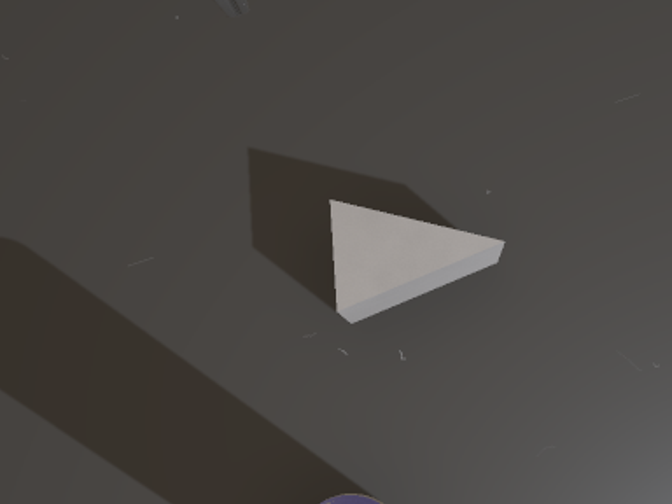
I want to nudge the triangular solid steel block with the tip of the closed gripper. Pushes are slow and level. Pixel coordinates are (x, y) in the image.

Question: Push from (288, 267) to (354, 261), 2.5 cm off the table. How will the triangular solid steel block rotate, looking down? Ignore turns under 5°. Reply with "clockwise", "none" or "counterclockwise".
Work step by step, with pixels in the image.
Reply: In the image, it goes mostly right.
The center of mass is at (394, 261).
The push's line passes through the center of mass.
Pushing right, through the center of mass, slides it with almost no turn.
Answer: none
